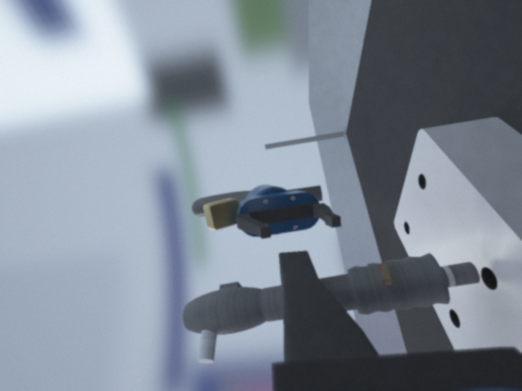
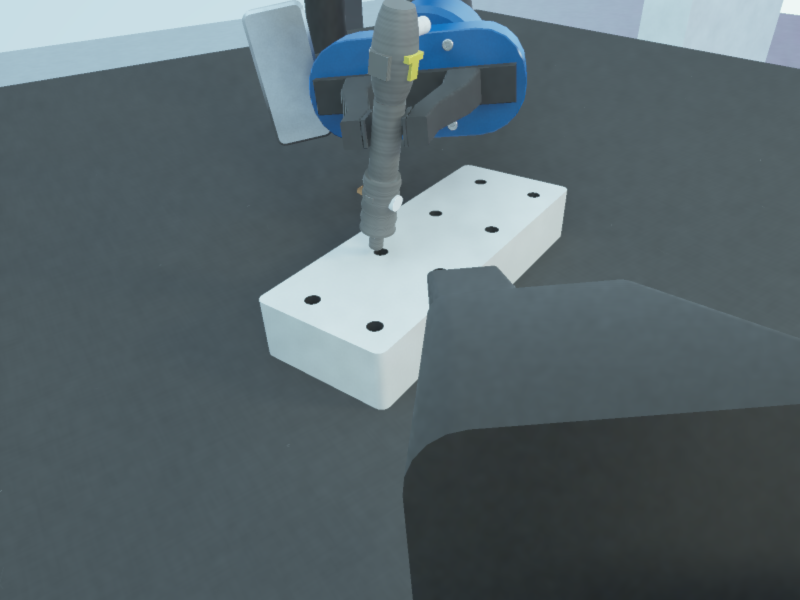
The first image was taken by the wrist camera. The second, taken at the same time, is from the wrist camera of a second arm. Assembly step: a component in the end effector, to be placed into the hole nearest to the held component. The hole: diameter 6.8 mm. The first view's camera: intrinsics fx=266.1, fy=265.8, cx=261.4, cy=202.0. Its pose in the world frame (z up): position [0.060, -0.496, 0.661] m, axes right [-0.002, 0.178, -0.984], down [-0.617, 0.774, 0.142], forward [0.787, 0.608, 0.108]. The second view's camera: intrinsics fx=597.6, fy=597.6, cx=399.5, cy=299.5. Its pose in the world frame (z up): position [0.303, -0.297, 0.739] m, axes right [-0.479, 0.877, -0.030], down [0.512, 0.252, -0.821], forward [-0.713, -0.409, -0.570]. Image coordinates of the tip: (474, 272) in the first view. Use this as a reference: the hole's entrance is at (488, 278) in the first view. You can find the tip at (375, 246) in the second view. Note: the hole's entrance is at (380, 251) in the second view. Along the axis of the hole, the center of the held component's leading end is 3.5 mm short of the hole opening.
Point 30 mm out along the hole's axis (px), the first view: (384, 289)
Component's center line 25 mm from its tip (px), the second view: (380, 197)
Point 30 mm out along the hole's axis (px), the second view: (377, 188)
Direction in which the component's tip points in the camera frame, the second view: [-0.10, 0.73, 0.67]
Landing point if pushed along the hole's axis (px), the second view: (376, 252)
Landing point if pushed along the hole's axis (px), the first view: (486, 270)
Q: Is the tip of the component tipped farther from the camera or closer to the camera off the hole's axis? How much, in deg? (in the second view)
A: 8 deg farther
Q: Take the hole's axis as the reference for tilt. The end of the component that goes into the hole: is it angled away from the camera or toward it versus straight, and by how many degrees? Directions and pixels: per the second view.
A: Away from the camera, 8°
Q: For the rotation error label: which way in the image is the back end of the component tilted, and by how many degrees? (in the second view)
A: Right, 7°
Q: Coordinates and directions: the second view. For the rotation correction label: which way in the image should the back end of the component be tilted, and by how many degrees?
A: Left, 7°
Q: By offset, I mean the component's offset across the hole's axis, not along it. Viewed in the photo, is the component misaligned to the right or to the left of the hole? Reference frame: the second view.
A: Left
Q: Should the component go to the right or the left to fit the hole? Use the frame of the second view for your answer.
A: It should go to the right.
